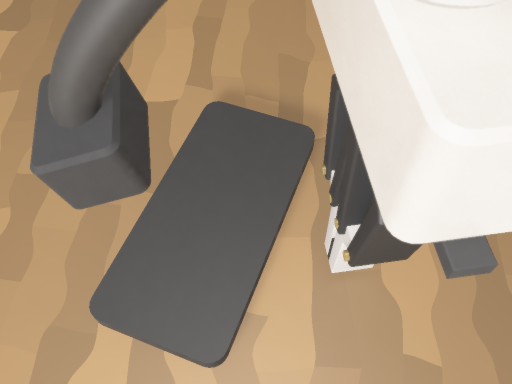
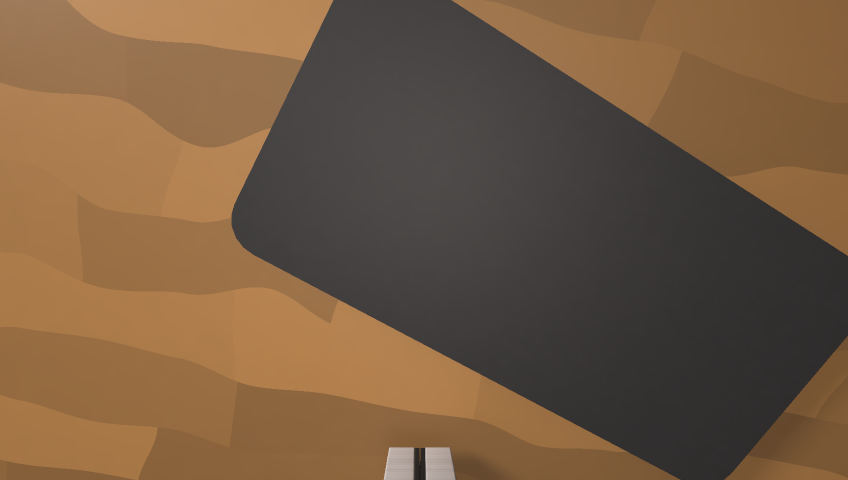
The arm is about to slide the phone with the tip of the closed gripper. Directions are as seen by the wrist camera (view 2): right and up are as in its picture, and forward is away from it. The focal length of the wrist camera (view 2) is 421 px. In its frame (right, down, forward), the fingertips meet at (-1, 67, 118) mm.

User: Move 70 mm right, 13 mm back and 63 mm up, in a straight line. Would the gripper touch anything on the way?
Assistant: Yes

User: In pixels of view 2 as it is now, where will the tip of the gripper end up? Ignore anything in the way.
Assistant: (701, 258)

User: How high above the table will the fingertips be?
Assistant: 4 mm

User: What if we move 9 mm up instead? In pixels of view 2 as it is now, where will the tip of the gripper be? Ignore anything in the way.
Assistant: (419, 447)
